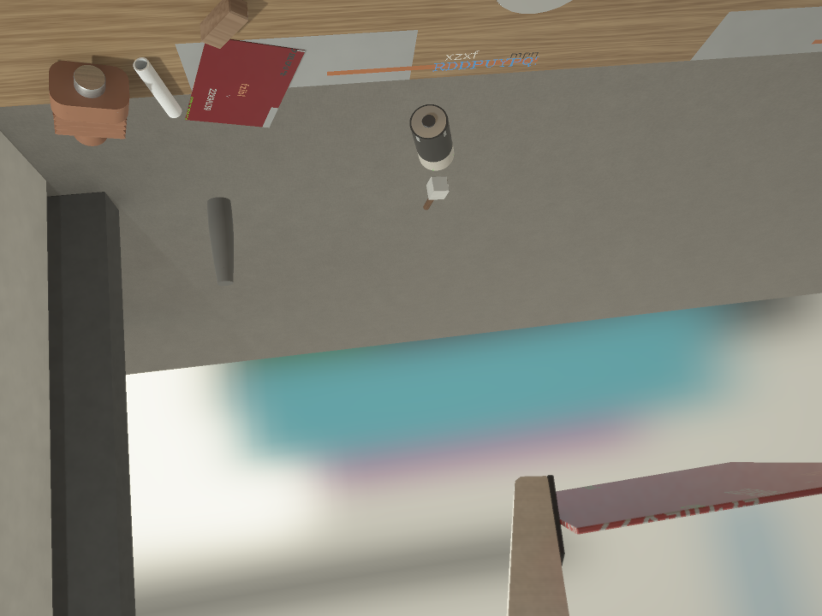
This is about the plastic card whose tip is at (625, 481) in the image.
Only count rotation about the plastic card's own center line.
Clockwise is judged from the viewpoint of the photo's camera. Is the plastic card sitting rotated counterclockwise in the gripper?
yes
